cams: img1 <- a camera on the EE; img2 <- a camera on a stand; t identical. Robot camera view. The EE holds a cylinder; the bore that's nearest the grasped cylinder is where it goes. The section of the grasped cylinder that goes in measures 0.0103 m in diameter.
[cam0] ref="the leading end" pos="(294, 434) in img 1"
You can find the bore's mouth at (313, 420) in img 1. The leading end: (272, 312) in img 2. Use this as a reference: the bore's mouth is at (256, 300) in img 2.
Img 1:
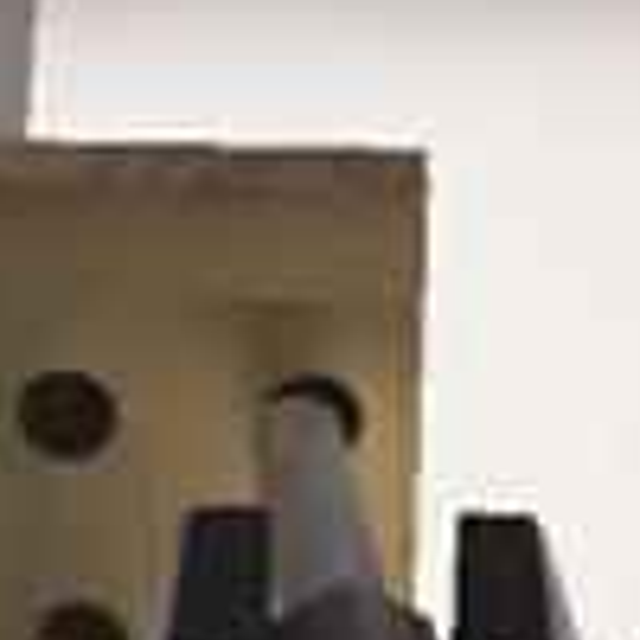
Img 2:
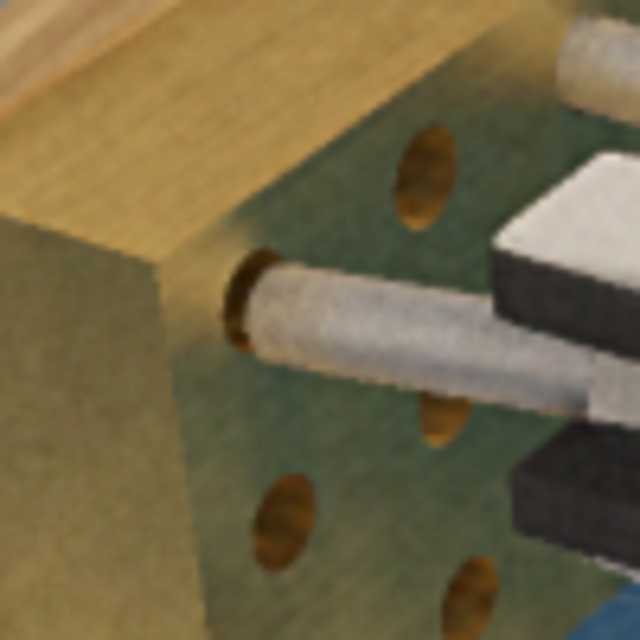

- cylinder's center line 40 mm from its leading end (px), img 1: (338, 621)
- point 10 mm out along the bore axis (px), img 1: (310, 461)
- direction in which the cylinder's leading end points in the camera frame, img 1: [-0.14, -0.50, 0.86]
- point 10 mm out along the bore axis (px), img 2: (333, 324)
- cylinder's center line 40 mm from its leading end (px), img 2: (579, 366)
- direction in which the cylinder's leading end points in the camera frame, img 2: [-0.84, -0.21, 0.50]
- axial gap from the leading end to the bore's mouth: 1 mm
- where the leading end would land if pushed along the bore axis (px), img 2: (266, 310)
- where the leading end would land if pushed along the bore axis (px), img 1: (295, 431)

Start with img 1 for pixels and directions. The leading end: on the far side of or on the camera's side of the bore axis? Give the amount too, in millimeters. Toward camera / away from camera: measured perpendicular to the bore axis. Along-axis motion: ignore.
far side, 2 mm

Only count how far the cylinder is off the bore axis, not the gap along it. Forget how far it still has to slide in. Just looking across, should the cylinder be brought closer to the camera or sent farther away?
closer

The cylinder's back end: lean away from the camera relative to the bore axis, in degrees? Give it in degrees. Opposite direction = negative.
-0.7

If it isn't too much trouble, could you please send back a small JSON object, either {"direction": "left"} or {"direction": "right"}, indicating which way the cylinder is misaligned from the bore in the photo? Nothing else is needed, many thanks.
{"direction": "left"}

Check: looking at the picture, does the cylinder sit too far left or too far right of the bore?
Too far left

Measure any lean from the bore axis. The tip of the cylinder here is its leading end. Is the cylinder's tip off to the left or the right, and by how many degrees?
The left, 7.8°

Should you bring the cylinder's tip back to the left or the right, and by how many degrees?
The right, 7.8°

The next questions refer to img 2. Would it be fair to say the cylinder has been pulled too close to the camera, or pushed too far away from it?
pushed

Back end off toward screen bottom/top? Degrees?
Toward screen top, 6.1°
